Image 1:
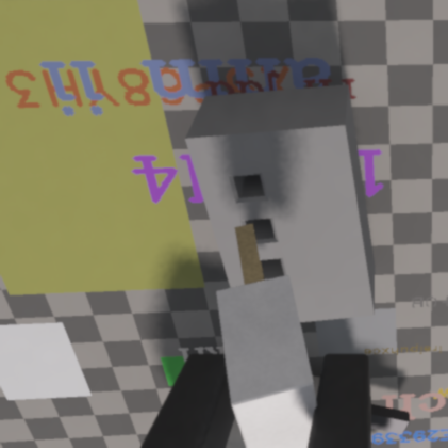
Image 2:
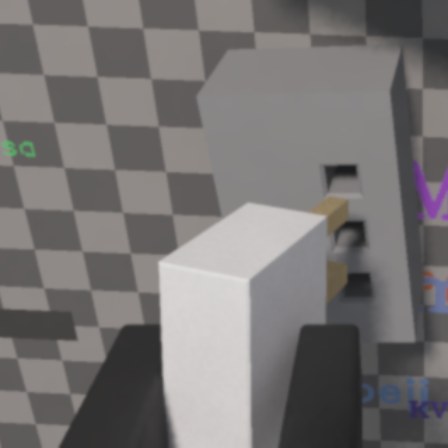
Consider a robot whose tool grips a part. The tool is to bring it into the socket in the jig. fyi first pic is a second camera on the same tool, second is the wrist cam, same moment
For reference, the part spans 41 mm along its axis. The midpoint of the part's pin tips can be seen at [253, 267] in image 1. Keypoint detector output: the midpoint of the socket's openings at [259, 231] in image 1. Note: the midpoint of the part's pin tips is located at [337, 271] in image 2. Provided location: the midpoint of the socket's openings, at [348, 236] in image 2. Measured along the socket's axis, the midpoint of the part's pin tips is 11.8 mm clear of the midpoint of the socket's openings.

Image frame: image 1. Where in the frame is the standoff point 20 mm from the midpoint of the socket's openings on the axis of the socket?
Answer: [246, 289]

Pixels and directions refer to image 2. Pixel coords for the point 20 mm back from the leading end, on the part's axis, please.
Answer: [282, 324]

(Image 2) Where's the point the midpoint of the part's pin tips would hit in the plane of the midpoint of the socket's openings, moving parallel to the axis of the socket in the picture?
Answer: [348, 232]

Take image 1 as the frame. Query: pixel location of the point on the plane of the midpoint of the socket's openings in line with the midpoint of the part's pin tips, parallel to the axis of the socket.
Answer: [260, 234]

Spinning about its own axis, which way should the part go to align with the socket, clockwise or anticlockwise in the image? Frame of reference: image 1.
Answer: It should go anticlockwise.

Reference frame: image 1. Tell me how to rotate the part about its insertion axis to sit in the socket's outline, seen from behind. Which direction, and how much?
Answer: Counterclockwise, 4 degrees

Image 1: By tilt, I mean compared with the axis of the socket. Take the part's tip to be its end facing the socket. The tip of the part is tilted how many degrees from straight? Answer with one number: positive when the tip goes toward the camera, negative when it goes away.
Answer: +8°

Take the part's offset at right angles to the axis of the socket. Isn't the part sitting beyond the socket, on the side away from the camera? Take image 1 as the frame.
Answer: Yes

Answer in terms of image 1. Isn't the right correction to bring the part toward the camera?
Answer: Yes
